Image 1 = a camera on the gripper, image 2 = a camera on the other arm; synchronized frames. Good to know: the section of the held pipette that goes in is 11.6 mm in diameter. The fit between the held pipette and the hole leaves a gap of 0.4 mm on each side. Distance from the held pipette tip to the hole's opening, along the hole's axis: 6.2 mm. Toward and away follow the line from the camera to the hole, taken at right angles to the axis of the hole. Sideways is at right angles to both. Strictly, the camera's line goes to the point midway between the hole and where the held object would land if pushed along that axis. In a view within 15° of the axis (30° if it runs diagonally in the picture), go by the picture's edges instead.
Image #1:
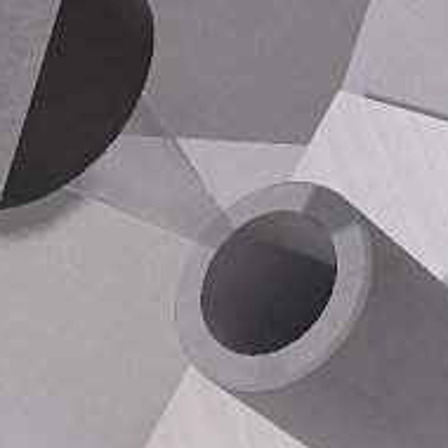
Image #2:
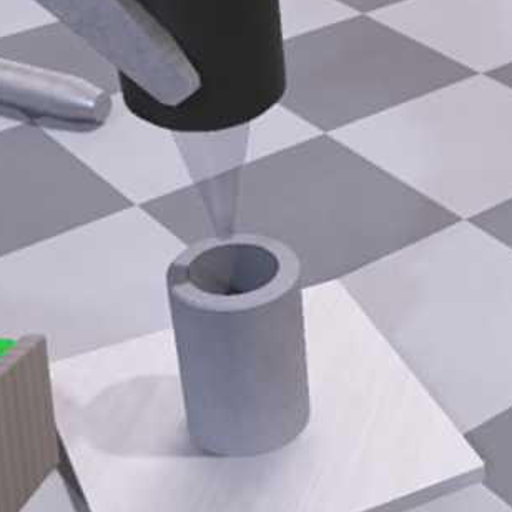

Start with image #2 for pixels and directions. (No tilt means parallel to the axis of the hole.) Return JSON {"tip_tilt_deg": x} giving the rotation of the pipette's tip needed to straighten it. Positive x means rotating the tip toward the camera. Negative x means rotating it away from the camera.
{"tip_tilt_deg": 4}
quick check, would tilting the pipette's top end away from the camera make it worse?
no
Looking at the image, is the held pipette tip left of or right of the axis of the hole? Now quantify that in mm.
left, 0.5 mm
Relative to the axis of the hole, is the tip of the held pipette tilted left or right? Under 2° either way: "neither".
neither
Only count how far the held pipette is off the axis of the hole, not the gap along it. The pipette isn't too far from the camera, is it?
No, it isn't.
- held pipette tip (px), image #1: [221, 236]
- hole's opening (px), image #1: [267, 281]
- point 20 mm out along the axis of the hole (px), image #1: [121, 169]
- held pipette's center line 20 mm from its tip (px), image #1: [63, 105]
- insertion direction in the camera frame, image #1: [0.63, 0.48, 0.61]
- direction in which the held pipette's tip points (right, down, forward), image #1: [0.64, 0.52, 0.56]
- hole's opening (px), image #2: [233, 268]
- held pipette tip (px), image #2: [225, 235]
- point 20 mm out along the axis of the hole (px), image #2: [218, 138]
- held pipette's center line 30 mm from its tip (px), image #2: [197, 31]
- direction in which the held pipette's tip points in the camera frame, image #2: [-0.01, 0.79, 0.61]
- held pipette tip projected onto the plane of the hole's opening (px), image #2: [229, 273]
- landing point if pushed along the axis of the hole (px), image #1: [263, 268]
